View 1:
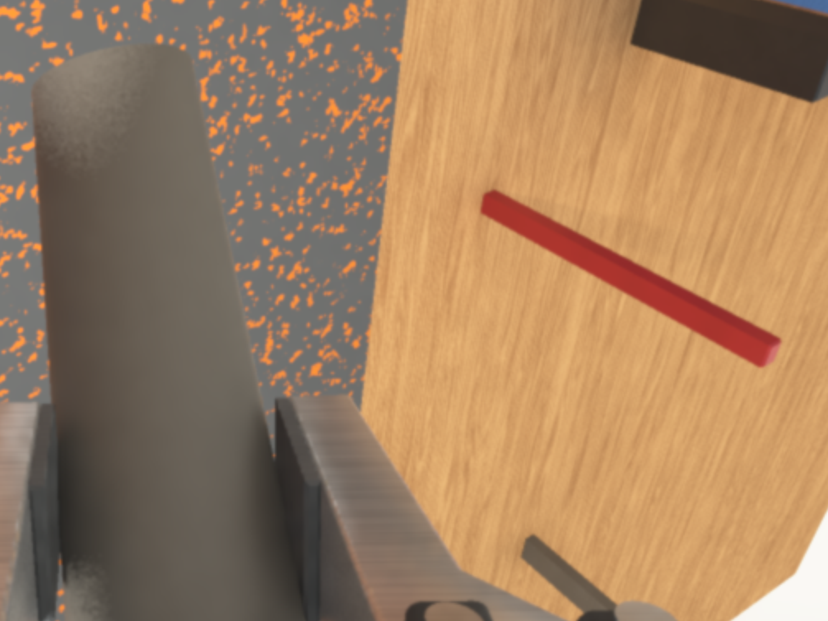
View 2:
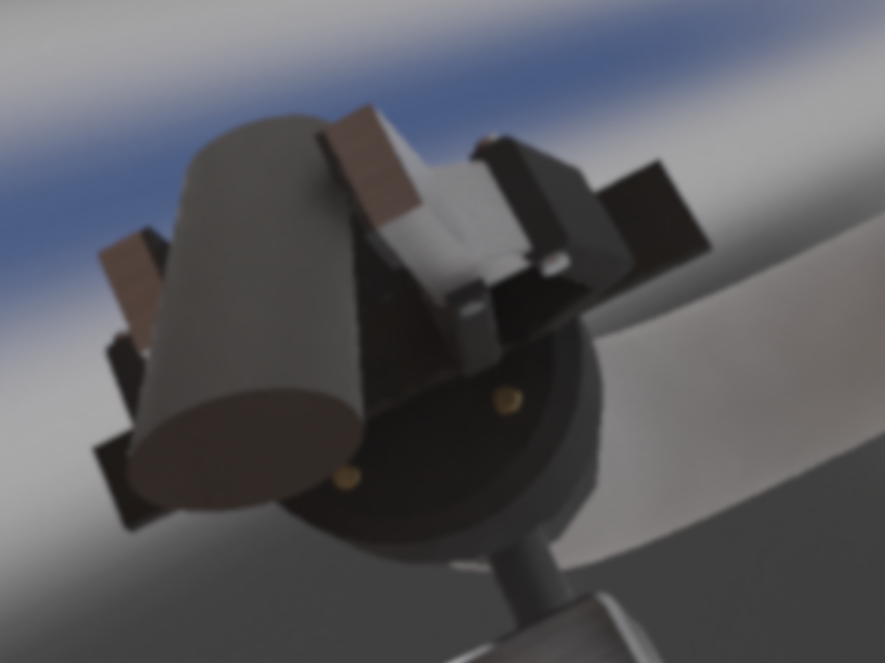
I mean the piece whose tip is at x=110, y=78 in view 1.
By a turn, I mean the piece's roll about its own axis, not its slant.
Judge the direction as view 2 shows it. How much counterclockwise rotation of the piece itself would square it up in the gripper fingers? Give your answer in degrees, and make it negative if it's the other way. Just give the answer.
11
